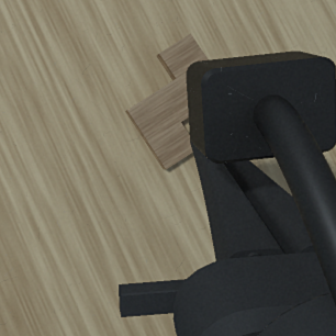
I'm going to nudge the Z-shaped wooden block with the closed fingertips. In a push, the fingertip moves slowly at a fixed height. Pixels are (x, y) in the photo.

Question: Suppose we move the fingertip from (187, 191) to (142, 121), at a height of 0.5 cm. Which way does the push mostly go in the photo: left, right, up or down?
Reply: up

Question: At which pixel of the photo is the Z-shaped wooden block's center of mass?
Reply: (176, 101)

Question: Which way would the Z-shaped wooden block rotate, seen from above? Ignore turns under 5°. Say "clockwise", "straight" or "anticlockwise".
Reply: clockwise
